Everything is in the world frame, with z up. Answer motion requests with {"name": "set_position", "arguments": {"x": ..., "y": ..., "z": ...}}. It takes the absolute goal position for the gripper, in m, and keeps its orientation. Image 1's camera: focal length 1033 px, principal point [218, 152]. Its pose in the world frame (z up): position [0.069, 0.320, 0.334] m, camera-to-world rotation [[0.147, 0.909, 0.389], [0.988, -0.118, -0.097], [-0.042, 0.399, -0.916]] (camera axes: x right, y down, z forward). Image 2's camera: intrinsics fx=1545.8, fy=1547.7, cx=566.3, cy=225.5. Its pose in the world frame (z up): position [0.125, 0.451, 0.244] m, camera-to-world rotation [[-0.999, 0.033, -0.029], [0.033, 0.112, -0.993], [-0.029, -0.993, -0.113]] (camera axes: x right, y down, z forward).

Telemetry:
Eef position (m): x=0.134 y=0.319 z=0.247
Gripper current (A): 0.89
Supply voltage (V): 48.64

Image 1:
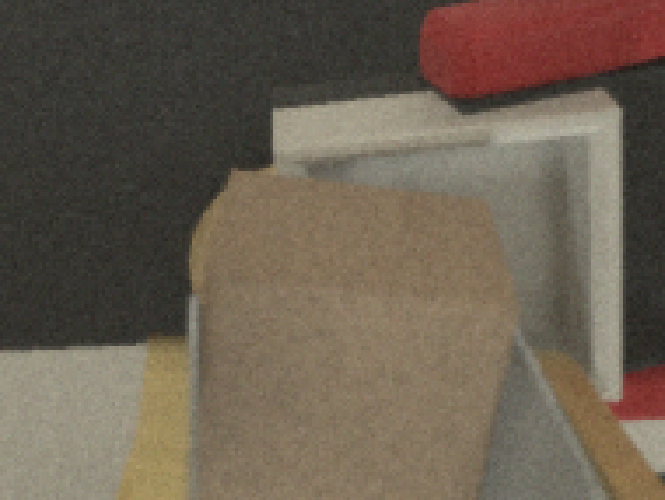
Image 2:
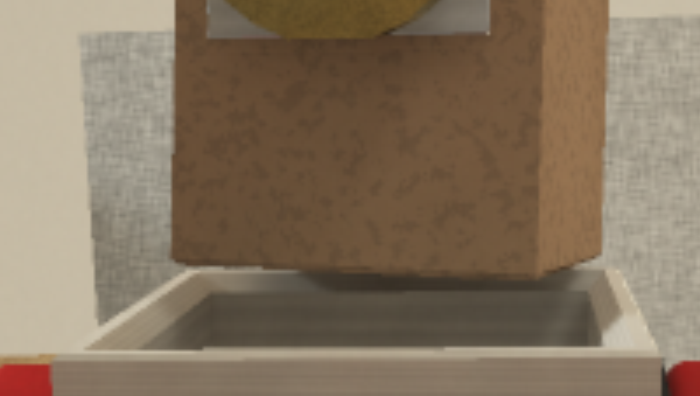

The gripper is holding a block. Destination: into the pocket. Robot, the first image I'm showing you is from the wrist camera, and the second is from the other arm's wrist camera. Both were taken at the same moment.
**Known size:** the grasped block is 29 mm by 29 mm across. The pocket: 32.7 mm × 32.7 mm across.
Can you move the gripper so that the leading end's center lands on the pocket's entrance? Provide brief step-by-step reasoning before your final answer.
Now at x=0.134 y=0.319 z=0.247
Move by x=0.001 y=0.014 z=-0.001
x: 0.134 + 0.001 = 0.135
y: 0.319 + 0.014 = 0.333
z: 0.247 - 0.001 = 0.246
Answer: {"name": "set_position", "arguments": {"x": 0.135, "y": 0.333, "z": 0.246}}
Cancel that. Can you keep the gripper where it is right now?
{"name": "set_position", "arguments": {"x": 0.134, "y": 0.319, "z": 0.247}}
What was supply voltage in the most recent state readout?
48.64 V
